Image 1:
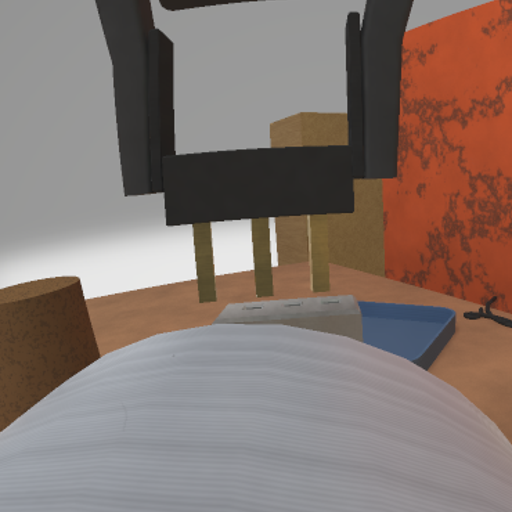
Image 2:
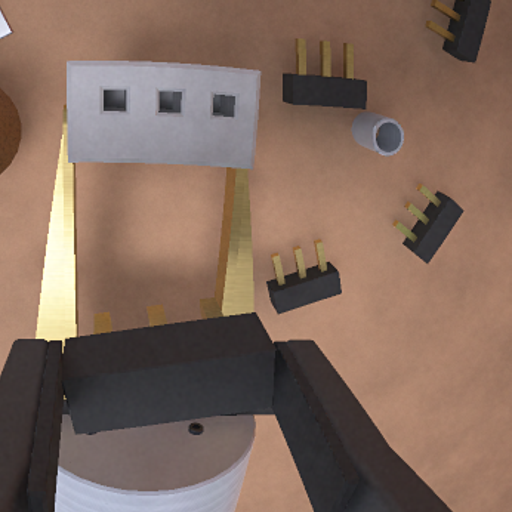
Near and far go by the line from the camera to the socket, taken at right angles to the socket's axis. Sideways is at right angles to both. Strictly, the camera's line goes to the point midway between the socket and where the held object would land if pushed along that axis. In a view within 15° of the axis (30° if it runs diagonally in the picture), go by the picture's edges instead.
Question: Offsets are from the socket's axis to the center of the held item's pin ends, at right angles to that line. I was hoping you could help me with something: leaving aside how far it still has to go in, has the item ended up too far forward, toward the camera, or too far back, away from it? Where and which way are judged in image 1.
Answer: forward

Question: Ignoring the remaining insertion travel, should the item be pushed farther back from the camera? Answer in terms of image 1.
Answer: Yes.

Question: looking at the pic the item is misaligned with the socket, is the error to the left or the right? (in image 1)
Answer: to the left

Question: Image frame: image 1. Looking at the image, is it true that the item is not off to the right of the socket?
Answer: Yes
